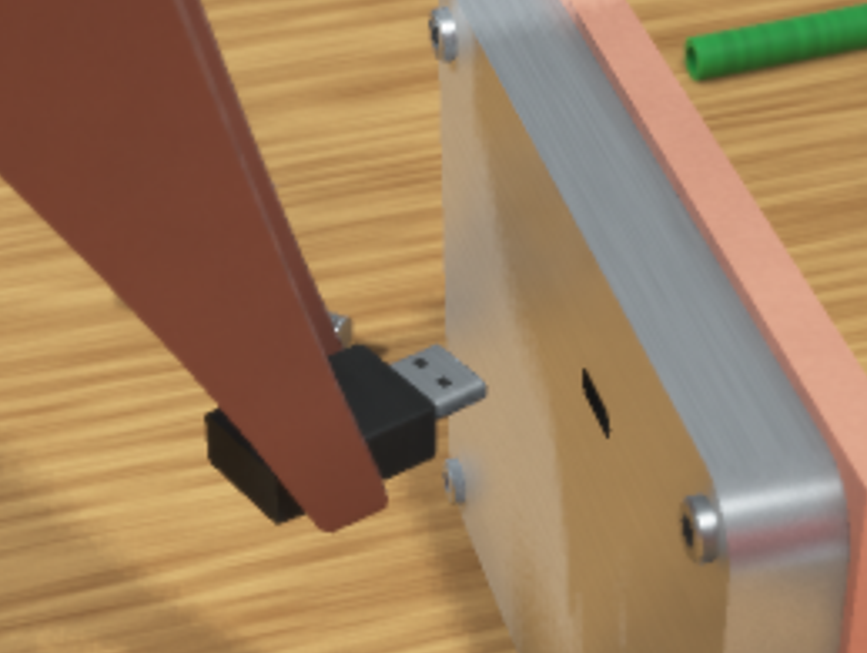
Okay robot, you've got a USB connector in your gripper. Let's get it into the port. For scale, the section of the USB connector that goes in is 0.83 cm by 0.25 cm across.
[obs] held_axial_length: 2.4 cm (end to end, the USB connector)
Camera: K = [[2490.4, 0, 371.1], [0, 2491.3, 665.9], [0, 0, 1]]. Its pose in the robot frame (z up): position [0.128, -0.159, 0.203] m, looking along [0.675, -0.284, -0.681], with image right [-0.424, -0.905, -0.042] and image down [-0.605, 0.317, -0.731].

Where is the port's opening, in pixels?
(595, 402)
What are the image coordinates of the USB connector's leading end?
(461, 370)
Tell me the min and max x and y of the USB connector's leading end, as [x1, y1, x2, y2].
[435, 343, 488, 398]
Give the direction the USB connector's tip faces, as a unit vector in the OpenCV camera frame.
[0.82, -0.41, 0.41]
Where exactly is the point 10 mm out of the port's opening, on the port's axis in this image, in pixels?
(491, 421)
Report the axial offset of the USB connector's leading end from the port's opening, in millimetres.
11.9
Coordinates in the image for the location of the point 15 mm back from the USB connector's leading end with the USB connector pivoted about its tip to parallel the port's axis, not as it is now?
(302, 398)
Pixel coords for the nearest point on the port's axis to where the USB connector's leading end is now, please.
(471, 424)
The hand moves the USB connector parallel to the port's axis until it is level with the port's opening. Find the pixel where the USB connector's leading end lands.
(585, 349)
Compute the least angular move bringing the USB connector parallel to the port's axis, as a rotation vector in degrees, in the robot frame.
[-1, 0, -22]
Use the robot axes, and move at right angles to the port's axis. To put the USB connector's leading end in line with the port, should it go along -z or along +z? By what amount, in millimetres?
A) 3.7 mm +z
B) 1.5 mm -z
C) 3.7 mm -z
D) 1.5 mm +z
C
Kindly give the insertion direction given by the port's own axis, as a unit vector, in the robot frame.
[-0.21, -0.98, 0.00]
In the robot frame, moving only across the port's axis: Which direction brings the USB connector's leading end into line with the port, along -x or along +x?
-x
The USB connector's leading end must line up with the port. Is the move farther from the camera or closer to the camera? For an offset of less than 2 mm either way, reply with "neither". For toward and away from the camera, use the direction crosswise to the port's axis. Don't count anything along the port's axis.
neither
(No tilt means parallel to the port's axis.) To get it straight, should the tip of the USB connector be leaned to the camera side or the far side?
Lean it 18° to the camera side.
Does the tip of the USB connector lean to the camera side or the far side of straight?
It leans to the far side, by 18°.
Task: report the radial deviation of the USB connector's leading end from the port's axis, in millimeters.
5.0
